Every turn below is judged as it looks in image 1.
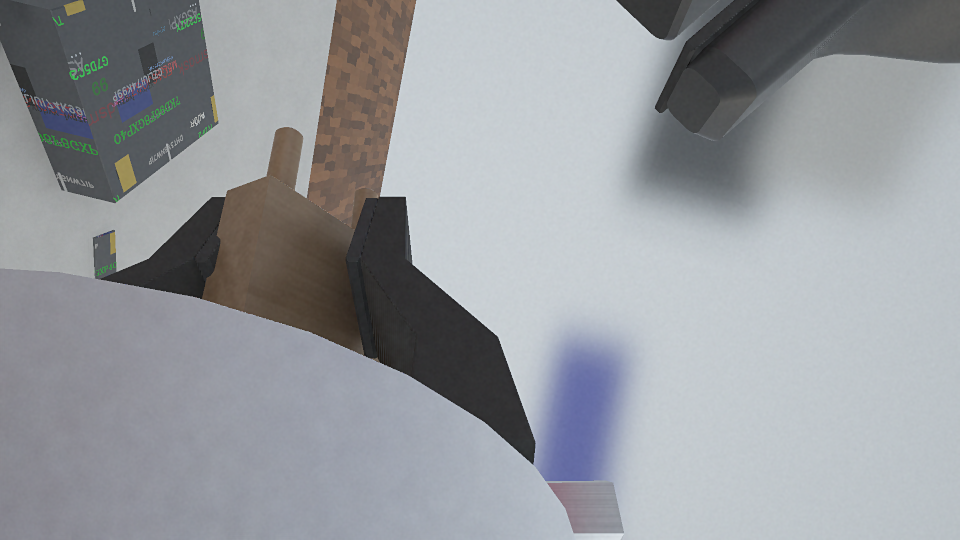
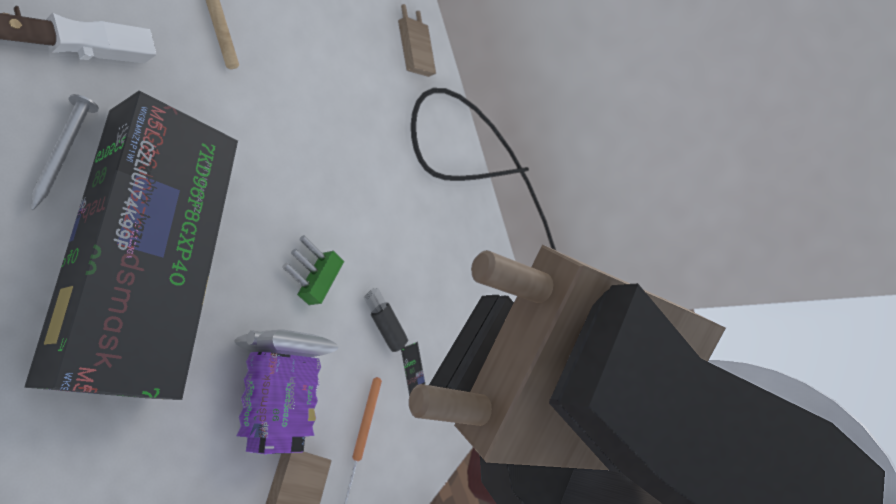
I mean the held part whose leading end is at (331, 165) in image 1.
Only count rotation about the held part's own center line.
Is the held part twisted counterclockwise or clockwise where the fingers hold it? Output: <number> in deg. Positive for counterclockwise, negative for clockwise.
27
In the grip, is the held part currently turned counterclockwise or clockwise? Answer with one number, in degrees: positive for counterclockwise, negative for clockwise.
27
